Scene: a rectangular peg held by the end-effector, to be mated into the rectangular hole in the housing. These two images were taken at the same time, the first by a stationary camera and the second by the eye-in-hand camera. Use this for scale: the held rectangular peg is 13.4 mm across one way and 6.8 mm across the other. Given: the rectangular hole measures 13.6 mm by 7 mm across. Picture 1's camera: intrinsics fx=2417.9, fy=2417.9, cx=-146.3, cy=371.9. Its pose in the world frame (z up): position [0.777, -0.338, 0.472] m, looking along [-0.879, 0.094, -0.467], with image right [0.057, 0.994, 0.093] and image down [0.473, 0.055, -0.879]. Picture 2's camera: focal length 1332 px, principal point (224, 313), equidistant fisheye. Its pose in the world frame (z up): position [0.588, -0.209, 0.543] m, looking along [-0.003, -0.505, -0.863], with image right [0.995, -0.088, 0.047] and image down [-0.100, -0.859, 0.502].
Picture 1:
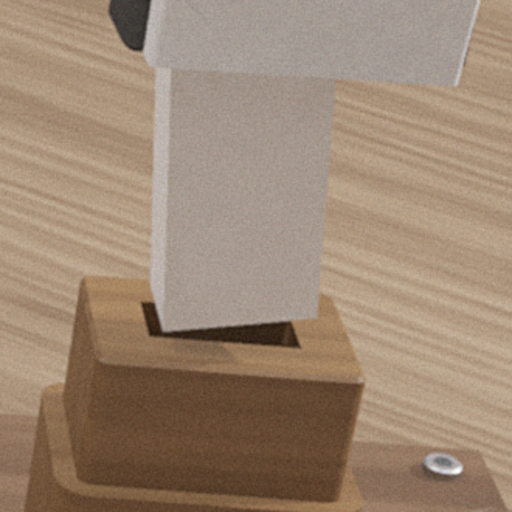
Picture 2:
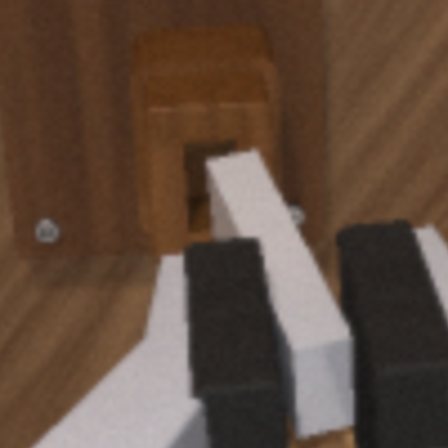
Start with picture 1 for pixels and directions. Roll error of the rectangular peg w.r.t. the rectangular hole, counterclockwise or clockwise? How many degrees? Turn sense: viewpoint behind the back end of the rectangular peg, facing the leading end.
counterclockwise, 3.5°

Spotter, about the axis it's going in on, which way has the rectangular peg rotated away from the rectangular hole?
Counterclockwise

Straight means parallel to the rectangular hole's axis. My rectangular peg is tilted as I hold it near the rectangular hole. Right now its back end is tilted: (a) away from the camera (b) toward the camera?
b

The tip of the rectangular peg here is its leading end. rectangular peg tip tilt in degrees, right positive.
5.9

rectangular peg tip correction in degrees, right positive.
-5.9

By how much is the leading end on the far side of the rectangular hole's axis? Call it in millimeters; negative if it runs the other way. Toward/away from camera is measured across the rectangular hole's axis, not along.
-3

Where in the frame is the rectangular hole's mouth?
(219, 324)

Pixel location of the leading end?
(232, 301)

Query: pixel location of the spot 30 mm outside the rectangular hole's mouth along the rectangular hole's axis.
(278, 4)

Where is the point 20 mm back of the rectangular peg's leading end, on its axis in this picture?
(242, 108)

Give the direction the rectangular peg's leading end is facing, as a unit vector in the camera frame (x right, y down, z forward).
[0.06, 0.77, 0.63]

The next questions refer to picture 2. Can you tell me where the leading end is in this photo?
(234, 197)

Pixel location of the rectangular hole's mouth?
(211, 186)

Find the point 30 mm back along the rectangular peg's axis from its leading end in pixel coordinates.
(299, 335)

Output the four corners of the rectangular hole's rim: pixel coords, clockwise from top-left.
(183, 142), (235, 139), (238, 229), (188, 232)

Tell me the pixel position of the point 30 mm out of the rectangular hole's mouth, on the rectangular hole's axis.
(221, 294)

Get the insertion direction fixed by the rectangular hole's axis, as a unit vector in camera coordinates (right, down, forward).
[-0.05, -0.50, 0.86]

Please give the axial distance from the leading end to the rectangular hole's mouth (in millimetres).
4 mm

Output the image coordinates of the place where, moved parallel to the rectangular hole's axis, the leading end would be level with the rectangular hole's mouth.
(233, 185)

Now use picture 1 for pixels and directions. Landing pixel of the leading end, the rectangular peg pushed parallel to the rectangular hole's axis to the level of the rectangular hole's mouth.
(225, 340)
